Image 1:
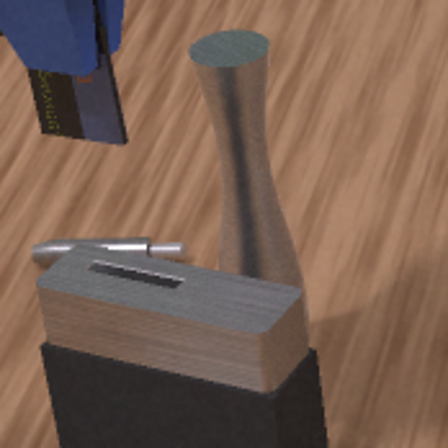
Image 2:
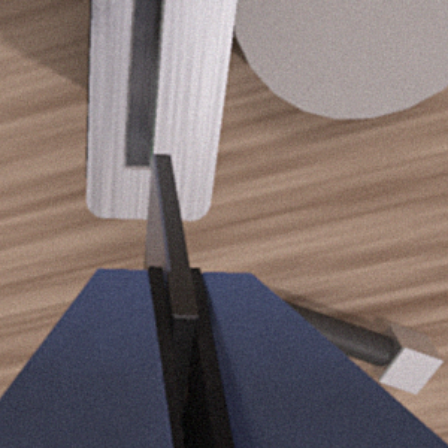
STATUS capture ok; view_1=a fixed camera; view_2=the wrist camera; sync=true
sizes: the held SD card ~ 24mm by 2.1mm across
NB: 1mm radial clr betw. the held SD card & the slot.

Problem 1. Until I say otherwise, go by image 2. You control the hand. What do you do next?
Tilt the held SD card's tail end 2 deg nearer to the camera, pivoting on its leading end. Move the held SD card 1.2 mm to the right and 7.4 mm nearer to the camera. Then push it straight in.
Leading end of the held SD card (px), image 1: (85, 138)
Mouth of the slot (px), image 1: (134, 274)
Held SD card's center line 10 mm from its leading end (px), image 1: (77, 102)
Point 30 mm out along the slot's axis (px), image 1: (116, 172)
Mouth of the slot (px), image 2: (143, 89)
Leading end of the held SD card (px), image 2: (153, 245)
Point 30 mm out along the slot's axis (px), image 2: (152, 161)
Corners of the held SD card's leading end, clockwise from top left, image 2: (152, 152), (170, 153), (154, 324), (138, 324)
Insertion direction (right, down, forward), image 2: [0.01, -0.59, 0.81]
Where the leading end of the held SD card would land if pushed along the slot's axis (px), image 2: (141, 135)
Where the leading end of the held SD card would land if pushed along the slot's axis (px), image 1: (108, 269)
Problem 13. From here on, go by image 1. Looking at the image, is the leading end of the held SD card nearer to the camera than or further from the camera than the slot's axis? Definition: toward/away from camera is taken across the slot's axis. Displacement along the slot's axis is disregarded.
Further
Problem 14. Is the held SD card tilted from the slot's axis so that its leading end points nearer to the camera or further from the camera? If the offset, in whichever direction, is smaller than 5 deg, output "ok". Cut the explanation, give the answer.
ok
